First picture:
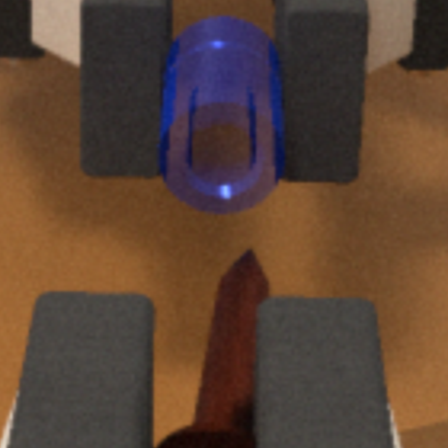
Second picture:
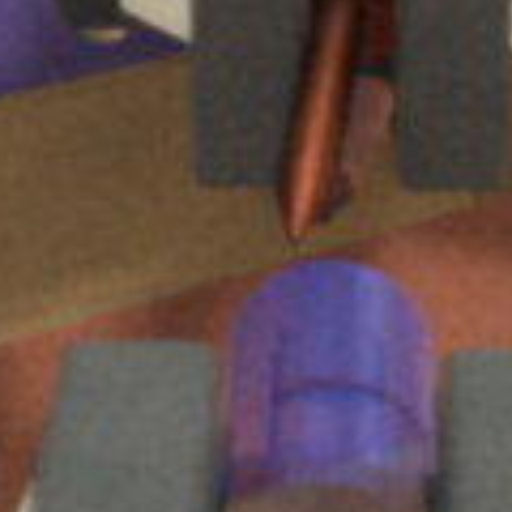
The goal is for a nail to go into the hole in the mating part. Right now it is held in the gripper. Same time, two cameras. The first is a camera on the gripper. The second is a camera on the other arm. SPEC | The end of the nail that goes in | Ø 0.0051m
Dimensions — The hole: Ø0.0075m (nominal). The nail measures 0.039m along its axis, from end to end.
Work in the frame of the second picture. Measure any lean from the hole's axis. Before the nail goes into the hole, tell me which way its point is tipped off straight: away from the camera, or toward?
Away

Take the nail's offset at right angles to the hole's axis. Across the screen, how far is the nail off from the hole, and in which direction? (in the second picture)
3.0 mm to the left

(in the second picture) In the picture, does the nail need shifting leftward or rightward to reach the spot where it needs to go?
It needs shifting rightward.

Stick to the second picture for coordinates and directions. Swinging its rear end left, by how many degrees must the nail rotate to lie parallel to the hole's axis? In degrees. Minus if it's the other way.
5

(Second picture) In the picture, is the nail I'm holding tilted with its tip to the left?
Yes

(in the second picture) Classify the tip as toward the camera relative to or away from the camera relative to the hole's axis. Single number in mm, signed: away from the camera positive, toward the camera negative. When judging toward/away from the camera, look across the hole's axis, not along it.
1.5

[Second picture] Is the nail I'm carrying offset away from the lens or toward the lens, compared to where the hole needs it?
It's offset away from the lens.
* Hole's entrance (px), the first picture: (221, 158)
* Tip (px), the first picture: (250, 251)
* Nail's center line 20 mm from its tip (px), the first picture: (233, 358)
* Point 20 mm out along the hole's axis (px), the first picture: (220, 255)
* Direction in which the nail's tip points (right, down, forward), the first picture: [0.05, -0.38, 0.93]
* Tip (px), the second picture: (293, 242)
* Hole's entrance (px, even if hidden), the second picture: (330, 345)
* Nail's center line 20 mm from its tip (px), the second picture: (319, 114)
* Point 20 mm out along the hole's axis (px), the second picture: (333, 206)
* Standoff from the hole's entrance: 16.7 mm
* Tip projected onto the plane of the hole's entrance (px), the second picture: (287, 361)
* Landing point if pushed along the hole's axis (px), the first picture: (248, 171)
